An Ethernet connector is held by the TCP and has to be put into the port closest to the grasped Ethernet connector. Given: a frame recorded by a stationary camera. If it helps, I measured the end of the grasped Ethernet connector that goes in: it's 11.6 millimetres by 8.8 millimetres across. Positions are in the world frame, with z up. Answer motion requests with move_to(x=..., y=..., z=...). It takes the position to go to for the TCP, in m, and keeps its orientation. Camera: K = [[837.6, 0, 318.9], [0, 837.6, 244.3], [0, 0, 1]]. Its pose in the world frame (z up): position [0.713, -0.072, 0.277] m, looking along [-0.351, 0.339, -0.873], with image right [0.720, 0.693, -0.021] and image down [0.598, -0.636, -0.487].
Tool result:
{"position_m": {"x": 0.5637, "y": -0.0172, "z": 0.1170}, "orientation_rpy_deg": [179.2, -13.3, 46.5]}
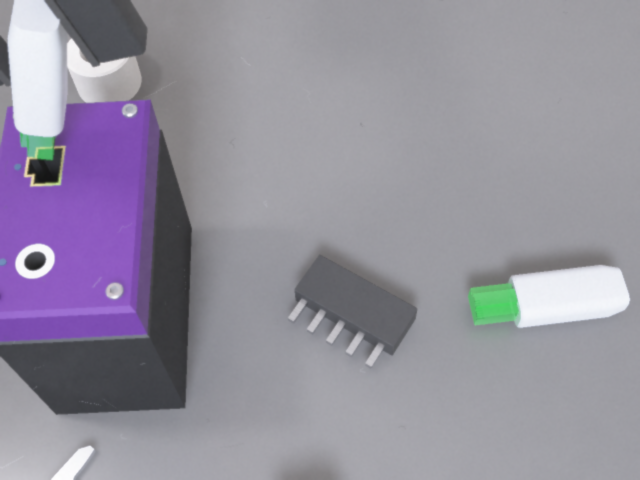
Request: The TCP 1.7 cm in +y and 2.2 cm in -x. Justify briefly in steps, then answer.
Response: Now at {"x": 0.5637, "y": -0.0172, "z": 0.1170}
Move by {"x": -0.0220, "y": 0.0170, "z": 0.0000}
x: 0.5637 - 0.0220 = 0.5417
y: -0.0172 + 0.0170 = -0.0002
z: 0.1170 + 0.0000 = 0.1170
=> move_to(x=0.5417, y=-0.0002, z=0.1170)
